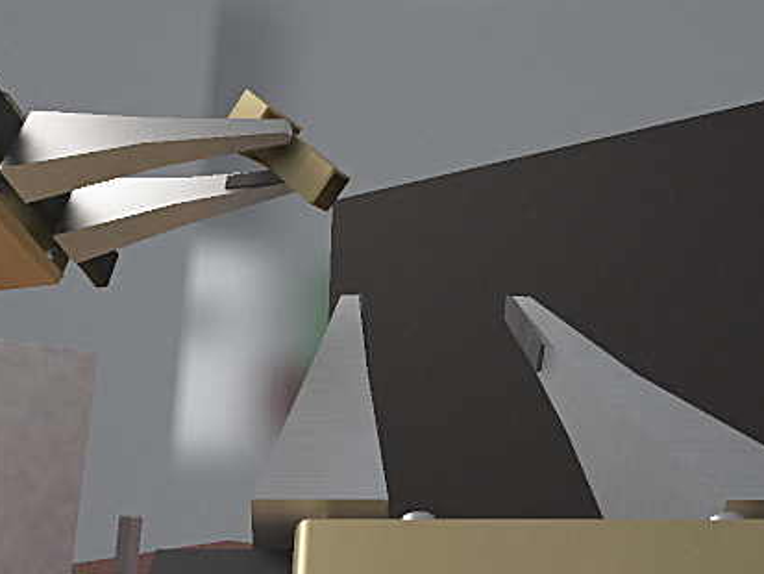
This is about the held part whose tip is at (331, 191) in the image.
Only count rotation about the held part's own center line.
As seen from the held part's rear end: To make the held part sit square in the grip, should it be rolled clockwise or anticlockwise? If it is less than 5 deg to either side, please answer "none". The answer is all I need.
Anticlockwise
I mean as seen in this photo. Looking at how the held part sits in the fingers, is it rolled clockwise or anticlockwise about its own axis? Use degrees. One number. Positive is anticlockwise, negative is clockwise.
31.4
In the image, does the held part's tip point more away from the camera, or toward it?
Toward
